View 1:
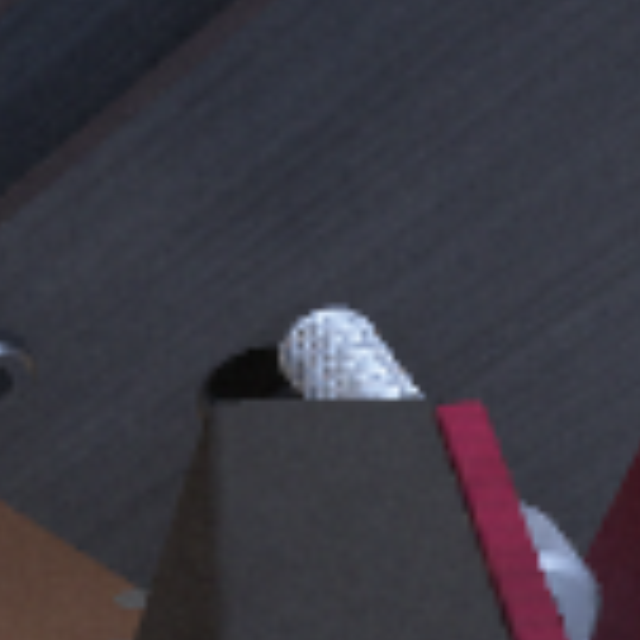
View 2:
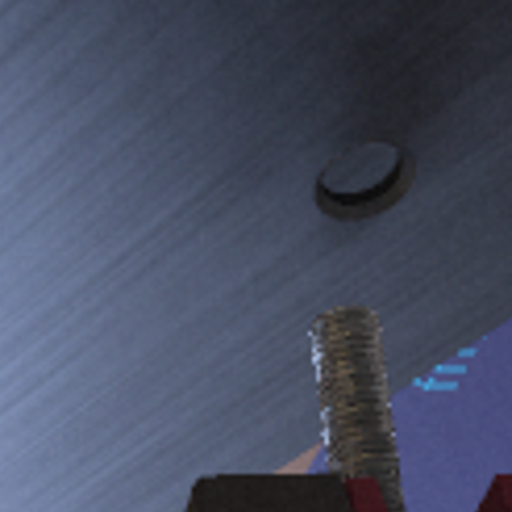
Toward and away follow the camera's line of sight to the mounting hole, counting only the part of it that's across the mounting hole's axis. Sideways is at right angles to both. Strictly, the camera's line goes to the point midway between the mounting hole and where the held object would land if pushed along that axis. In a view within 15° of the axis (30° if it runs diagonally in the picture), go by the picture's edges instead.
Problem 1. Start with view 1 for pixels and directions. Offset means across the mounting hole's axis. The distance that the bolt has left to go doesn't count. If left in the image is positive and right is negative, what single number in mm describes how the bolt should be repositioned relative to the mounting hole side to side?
+3.2 mm
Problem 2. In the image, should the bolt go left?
Yes
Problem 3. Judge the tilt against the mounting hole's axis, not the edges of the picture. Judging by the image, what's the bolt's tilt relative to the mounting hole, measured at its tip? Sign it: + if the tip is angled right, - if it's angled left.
-8.3°
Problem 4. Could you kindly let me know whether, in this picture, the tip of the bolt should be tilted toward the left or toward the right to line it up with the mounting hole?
The tip should be tilted toward the right.
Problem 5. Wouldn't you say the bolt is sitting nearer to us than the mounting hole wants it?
Yes
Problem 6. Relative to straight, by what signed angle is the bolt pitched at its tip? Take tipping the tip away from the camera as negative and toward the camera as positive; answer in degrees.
-10.9°
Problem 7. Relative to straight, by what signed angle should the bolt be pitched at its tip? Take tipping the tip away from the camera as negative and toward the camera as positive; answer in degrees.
+10.9°
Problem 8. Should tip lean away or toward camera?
toward
